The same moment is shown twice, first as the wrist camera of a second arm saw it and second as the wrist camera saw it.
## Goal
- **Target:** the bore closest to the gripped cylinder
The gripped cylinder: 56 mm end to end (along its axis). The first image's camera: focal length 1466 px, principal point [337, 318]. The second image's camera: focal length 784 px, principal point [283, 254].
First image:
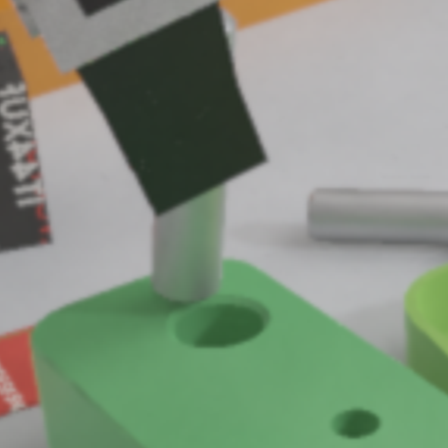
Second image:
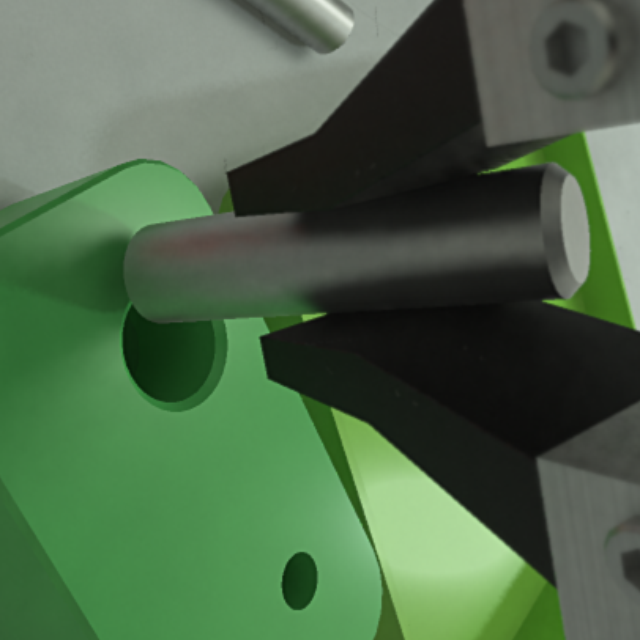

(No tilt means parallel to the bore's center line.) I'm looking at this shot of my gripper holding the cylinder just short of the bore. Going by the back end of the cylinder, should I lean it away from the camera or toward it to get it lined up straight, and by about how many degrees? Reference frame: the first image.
Away from the camera, 3°
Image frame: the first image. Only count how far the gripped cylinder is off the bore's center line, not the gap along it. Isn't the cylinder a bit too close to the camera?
No
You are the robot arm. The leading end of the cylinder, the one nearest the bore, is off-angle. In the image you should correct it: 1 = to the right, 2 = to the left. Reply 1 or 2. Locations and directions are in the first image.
1
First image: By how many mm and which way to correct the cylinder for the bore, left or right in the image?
5.5 mm right
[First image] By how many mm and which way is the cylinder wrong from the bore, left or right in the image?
5.5 mm left
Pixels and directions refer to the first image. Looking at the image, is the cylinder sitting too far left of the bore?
Yes
